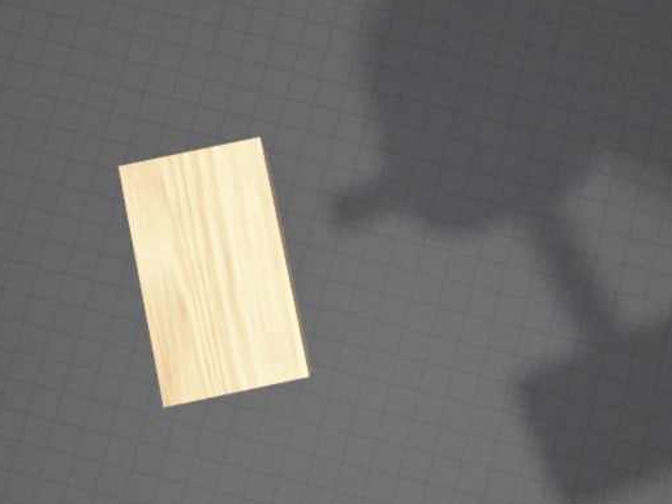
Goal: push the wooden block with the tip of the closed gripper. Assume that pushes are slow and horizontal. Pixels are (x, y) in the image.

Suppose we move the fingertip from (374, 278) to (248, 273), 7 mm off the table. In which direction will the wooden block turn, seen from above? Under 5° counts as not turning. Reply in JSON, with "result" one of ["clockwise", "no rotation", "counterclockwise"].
{"result": "no rotation"}
